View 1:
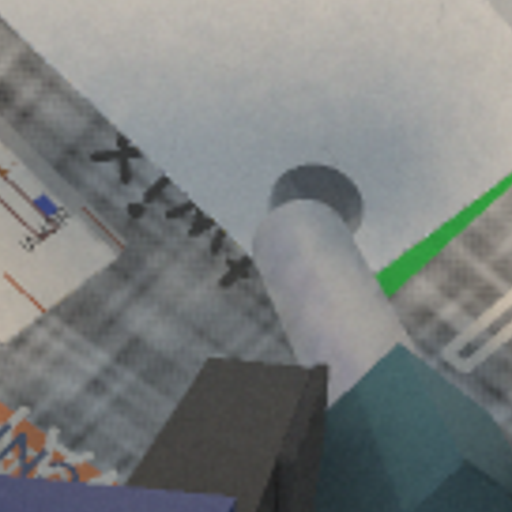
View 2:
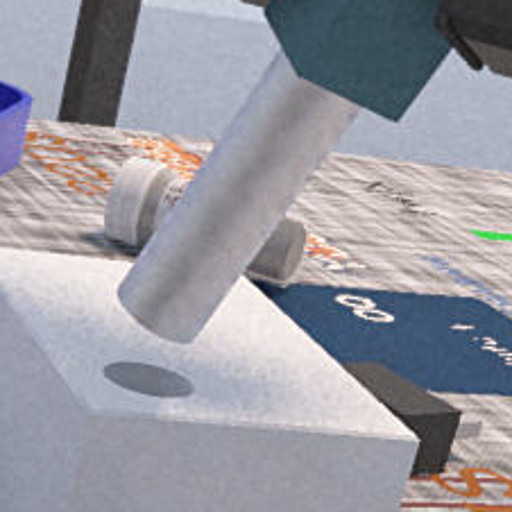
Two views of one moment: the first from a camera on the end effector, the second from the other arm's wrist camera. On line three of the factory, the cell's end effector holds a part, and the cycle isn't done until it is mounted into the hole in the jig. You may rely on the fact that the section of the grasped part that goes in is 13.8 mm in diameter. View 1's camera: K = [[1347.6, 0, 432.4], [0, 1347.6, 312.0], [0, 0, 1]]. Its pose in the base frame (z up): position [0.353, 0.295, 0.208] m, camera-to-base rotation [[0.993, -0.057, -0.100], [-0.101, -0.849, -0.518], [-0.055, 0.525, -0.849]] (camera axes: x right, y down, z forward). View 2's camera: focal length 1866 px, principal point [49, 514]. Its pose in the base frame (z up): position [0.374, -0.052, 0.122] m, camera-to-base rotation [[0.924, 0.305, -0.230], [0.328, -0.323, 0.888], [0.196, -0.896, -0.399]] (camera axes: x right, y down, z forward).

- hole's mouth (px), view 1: [316, 207]
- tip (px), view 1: [299, 243]
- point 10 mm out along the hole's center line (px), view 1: [307, 239]
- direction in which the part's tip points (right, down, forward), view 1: [-0.32, -0.53, 0.79]
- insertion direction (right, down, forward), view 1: [0.06, -0.52, 0.85]
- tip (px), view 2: [156, 312]
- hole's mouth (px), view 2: [148, 379]
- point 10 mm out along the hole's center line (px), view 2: [163, 316]
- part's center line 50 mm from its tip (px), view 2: [354, 30]
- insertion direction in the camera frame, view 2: [-0.20, 0.90, 0.40]
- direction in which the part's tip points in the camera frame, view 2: [-0.50, 0.70, 0.52]
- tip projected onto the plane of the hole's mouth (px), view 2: [141, 377]
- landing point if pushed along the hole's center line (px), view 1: [309, 209]
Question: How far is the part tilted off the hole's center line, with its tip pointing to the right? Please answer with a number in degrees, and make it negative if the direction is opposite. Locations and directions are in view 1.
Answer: -21
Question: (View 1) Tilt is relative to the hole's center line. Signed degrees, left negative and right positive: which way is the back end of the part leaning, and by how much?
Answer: +21°
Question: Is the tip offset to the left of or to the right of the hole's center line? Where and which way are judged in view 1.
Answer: left
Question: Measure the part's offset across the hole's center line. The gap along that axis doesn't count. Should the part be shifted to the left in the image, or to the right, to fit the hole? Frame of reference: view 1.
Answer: It should be shifted to the right.
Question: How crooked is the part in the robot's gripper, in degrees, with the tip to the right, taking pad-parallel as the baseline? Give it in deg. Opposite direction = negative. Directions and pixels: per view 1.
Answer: -22
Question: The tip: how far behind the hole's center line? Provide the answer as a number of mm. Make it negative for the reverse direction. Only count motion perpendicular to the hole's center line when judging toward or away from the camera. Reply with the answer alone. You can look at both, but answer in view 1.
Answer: 1
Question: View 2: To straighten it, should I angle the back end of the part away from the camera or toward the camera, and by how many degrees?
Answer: Away from the camera, 9 degrees
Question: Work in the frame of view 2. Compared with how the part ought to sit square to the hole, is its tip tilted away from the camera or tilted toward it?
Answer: Away from the camera
